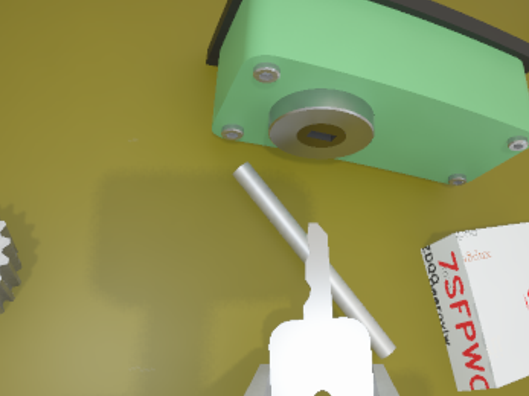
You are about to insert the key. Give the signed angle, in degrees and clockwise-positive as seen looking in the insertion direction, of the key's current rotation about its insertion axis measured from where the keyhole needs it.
-23°
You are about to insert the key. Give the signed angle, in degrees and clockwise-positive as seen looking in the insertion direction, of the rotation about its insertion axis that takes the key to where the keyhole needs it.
+23°
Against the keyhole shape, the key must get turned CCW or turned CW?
CW
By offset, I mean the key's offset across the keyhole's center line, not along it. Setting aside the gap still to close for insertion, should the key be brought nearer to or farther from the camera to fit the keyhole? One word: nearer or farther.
farther
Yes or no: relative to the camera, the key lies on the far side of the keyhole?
No
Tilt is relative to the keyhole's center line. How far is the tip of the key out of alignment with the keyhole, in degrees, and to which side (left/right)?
3 degrees, left
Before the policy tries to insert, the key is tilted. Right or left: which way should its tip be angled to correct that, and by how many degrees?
Right, 3 degrees
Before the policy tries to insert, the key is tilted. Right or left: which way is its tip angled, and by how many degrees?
Left, 3 degrees
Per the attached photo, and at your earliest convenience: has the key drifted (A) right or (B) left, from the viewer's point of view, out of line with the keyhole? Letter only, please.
B
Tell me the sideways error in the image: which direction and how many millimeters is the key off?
Left, 1.9 mm
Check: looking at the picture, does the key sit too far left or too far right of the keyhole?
Too far left
